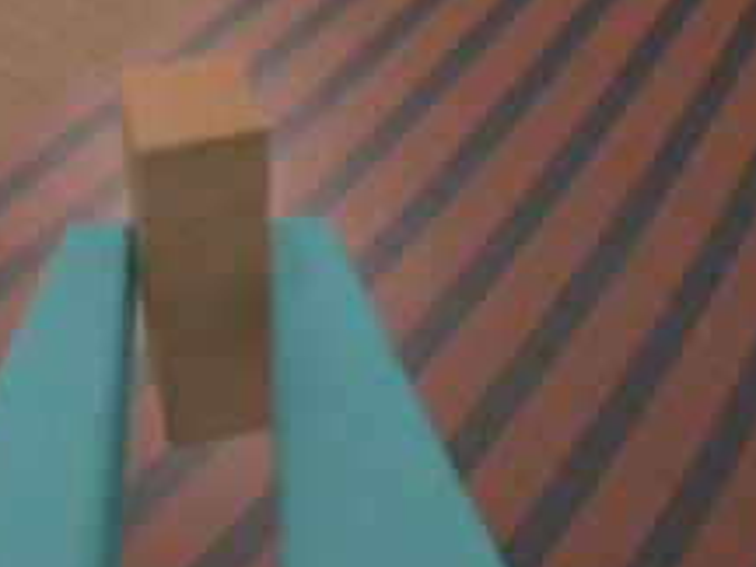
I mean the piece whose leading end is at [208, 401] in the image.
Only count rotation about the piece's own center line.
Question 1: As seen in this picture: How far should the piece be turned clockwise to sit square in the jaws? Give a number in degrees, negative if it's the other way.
13

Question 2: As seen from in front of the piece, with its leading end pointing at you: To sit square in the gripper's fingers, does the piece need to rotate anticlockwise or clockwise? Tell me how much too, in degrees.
Anticlockwise, 13 degrees

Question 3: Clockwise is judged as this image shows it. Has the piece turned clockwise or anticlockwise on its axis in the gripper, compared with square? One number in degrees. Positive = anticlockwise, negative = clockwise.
13

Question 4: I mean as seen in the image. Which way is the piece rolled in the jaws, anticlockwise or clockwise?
Anticlockwise

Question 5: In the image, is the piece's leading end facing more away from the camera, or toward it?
Away
